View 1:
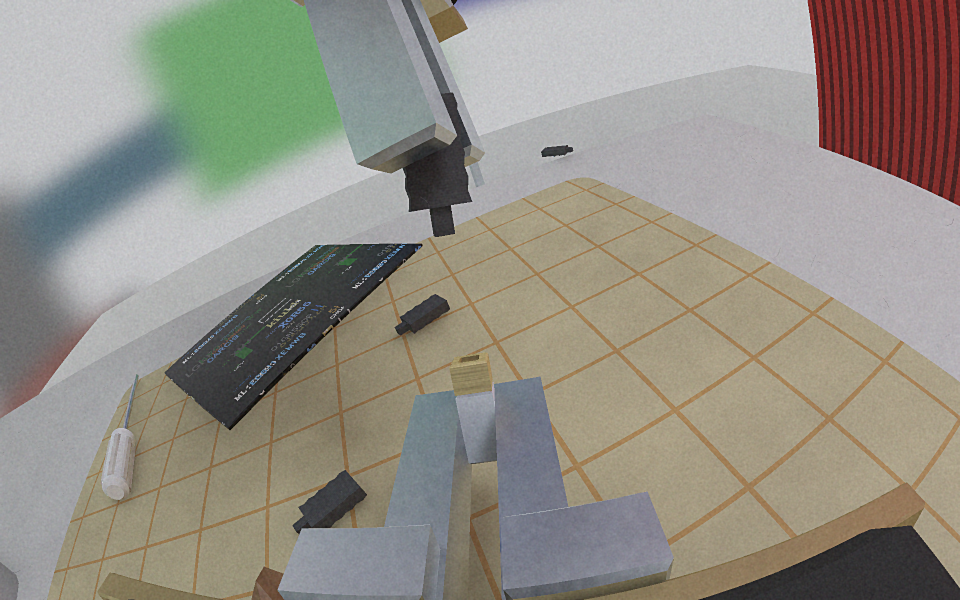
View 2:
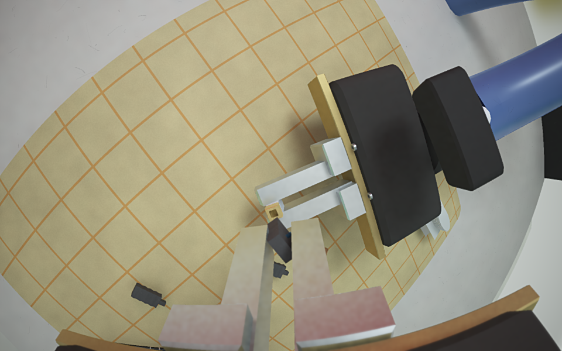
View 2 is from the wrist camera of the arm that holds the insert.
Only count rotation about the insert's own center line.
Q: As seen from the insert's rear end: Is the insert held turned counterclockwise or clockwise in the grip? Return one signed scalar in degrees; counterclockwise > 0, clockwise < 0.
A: 28

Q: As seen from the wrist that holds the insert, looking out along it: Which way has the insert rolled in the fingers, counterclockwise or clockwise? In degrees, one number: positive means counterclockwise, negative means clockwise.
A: 28

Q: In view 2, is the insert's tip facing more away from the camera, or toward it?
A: Away
